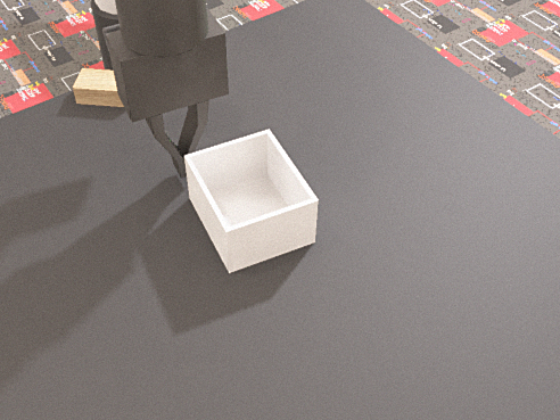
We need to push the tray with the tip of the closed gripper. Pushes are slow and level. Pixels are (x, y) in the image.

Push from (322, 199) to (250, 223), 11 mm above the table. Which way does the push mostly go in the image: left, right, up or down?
left

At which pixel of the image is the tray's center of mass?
(249, 203)

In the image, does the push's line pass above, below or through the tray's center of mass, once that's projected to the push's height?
Below it

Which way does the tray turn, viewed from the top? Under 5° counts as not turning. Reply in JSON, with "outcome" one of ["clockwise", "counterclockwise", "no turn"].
{"outcome": "clockwise"}
